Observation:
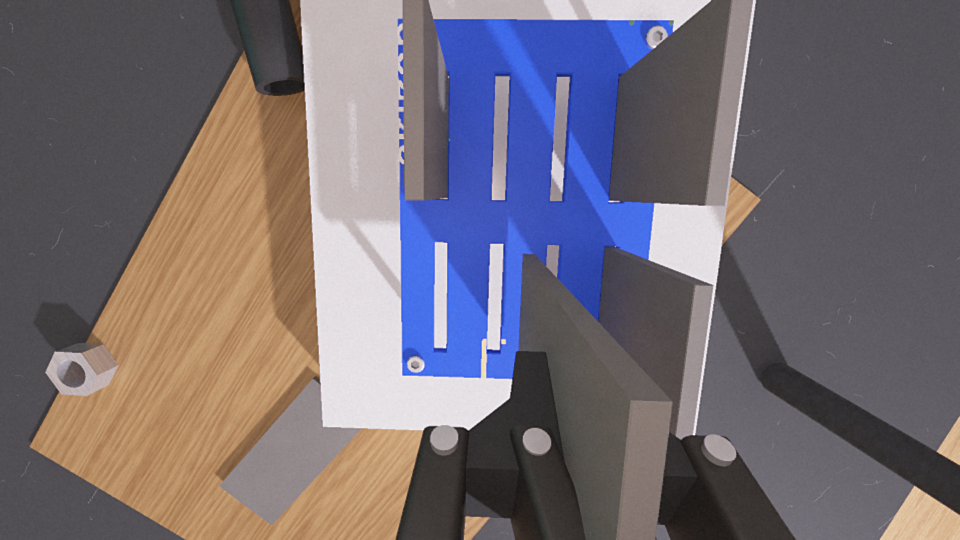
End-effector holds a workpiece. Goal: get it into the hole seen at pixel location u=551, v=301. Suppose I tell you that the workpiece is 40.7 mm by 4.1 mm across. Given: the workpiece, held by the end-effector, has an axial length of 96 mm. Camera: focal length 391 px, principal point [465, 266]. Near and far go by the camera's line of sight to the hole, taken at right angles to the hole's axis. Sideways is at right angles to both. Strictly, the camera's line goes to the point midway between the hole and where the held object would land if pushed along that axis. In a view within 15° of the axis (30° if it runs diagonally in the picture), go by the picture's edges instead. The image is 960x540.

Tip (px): [525, 311]
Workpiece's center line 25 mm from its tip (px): [536, 337]
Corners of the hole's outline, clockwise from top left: [547, 245], [561, 245], [554, 355], [541, 354]
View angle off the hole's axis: 19°
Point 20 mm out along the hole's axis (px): [562, 318]
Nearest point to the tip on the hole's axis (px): [554, 307]
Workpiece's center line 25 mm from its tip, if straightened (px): [536, 337]
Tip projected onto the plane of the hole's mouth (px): [523, 305]
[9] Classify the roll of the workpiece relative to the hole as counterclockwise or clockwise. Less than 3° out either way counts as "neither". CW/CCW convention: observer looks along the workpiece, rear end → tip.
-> neither
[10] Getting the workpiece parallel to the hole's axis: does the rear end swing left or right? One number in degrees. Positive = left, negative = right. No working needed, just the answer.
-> 0
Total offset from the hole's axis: 10.2 mm
